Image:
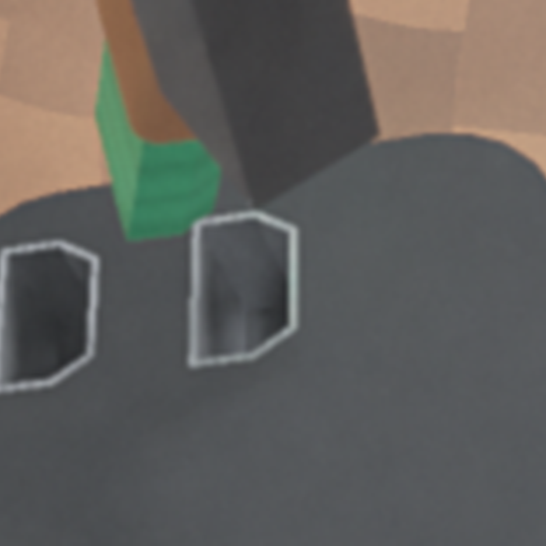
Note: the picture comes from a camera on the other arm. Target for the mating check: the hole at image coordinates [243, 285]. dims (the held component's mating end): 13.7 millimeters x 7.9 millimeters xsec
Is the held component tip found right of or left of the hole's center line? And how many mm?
Left, 2.1 mm

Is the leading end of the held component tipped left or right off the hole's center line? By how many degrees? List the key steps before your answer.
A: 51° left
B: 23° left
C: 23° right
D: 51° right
Leading end at (154, 173)
10 mm back along its center line: (167, 99)
If it were straight, that would be at (118, 107)
The difference has a component of 46.9 px right
At about 12.12 px/mm, that's 46.9 / 12.12 = 3.9 mm
Its back end leans asin(3.9 / 10) = 23° that way, so its leading end points left
So: B

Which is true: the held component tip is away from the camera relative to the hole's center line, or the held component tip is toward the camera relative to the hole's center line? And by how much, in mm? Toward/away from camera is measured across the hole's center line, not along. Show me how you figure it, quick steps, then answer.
Leading end at (154, 173), hole at (243, 285)
Gap along the axis ≈ 11.7 mm
Pushed straight in, it lands at (194, 246)
Its miss has a component of 57.9 px away from the camera
Scale that way ≈ 9.1 px/mm
Offset = 57.9 / 9.1 = 6.4 mm
So: Away, 6.4 mm

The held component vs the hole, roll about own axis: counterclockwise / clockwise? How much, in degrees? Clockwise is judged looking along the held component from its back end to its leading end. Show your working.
Across its leading end, its midline runs from (109, 178) to (200, 168)
Matched to the hole, that would run from (108, 169) to (201, 177)
So it's rolled about 15° counterclockwise
So: Counterclockwise, 15°
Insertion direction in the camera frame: [0.40, 0.51, 0.76]
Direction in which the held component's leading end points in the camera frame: [0.00, 0.58, 0.82]
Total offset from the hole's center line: 6.7 mm
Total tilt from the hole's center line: 24°
